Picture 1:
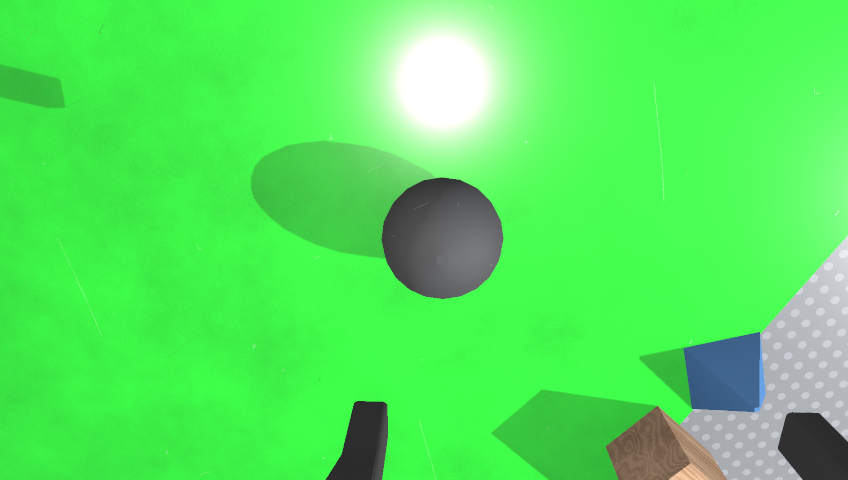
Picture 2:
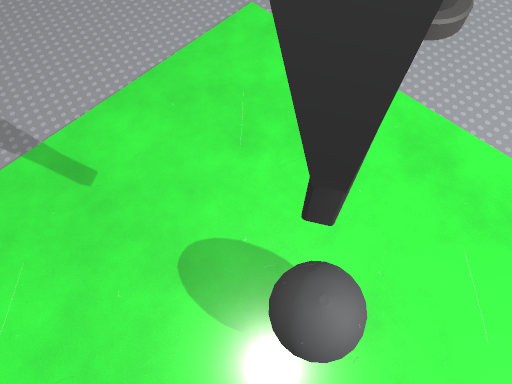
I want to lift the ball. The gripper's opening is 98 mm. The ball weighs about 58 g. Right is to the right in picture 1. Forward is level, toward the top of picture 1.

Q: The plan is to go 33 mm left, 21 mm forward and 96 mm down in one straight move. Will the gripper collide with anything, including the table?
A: No
